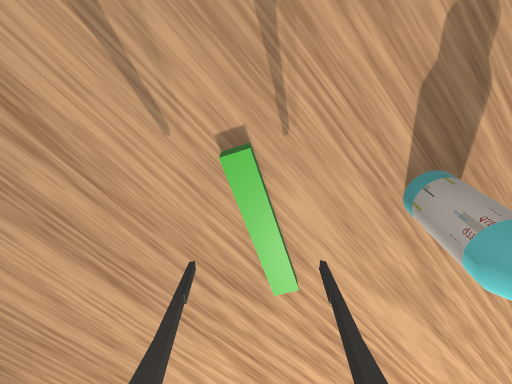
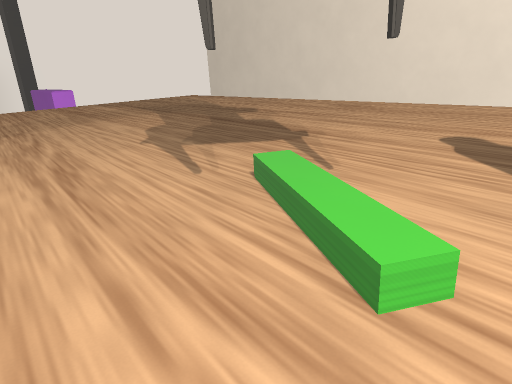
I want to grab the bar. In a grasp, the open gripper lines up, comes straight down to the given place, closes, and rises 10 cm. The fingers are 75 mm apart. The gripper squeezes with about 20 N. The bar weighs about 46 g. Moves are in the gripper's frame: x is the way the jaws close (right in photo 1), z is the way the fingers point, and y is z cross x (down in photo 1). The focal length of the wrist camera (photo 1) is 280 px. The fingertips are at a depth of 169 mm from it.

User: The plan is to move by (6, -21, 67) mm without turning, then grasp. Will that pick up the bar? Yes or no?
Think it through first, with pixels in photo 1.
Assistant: Open fingertips: (216, 187) and (312, 186)
Their height above the table: 7 mm
Way in: clear.
The fingers overlap it by 8 mm from their tips.
Width at the pads: 25 mm
Once gripped, the pads press on it about 10° from head-on.
Weight: about 46 g
Center of mass: (263, 226), 39 mm horizontally from the middle of where it's gripped
The pads can hold that.
Answer: Yes

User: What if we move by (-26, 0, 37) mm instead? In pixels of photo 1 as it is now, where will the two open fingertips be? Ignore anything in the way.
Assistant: (169, 230) and (272, 230)

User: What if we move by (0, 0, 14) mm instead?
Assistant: (199, 250) and (314, 249)
